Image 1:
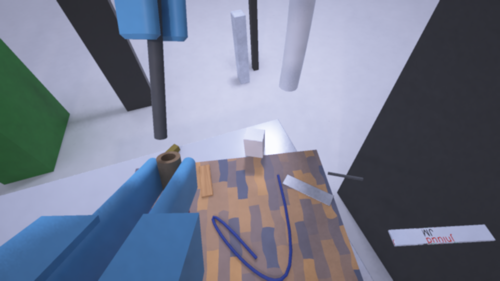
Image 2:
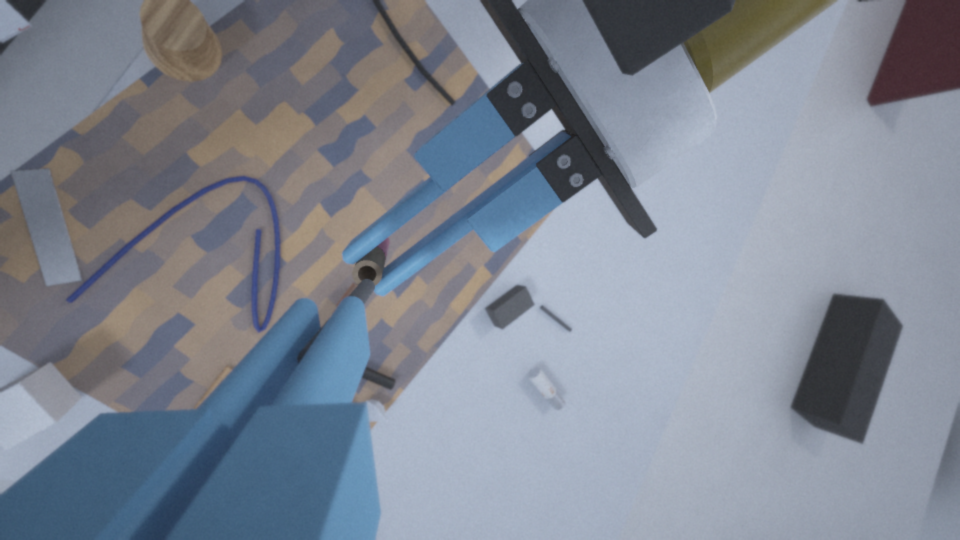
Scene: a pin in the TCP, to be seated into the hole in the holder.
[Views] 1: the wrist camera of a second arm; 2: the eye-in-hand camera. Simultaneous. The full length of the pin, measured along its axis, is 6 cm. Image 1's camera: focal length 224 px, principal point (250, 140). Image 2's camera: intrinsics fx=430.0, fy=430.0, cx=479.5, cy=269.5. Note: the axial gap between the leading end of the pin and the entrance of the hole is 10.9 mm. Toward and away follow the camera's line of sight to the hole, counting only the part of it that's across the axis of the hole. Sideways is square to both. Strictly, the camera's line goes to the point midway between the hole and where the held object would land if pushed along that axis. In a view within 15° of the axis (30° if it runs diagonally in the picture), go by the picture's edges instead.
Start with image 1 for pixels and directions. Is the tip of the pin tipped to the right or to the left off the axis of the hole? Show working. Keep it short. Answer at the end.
Tip at (160, 137)
30 mm back along its center line: (156, 70)
If it were straight, that would be at (147, 70)
The difference has a component of 9.7 px to the right
At about 2.66 px/mm, that's 9.7 / 2.66 = 3.6 mm
Its tail end leans asin(3.6 / 30) = 7° that way, so its tip points to the left
Final answer: left

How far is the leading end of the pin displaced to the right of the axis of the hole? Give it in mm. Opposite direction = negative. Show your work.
Tip at (160, 137), hole at (168, 157)
Gap along the axis ≈ 10.9 mm
Pushed straight in, it lands at (164, 157)
Its miss has a component of 3.4 px to the left
Scale that way ≈ 2.2 px/mm
Offset = 3.4 / 2.2 = 1.5 mm
Final answer: -1.5

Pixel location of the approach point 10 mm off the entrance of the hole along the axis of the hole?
(164, 138)

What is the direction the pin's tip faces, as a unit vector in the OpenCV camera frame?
[-0.11, 0.90, 0.42]

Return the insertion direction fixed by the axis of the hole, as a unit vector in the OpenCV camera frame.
[0.00, 0.89, 0.46]

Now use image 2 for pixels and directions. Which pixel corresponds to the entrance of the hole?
(367, 274)

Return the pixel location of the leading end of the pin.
(367, 286)

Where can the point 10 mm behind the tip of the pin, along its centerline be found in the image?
(360, 294)

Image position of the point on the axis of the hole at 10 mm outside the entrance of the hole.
(364, 282)

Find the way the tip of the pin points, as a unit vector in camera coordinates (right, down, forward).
[-0.04, -0.24, 0.97]

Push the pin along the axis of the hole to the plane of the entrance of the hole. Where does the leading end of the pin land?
(370, 277)

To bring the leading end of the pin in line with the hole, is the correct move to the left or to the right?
left
